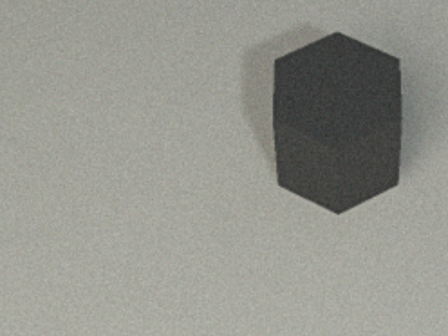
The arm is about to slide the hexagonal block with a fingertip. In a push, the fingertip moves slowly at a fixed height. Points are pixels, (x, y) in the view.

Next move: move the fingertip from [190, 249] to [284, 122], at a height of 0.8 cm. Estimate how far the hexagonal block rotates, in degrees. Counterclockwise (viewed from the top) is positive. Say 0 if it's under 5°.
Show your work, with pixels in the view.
In the view, it goes mostly up.
The center of mass is at [337, 123]. Projected to the push's height, it's at [338, 142].
The push's line passes left of the center of mass.
Pushing up, left of the center of mass, turns it clockwise.
Answer: -38
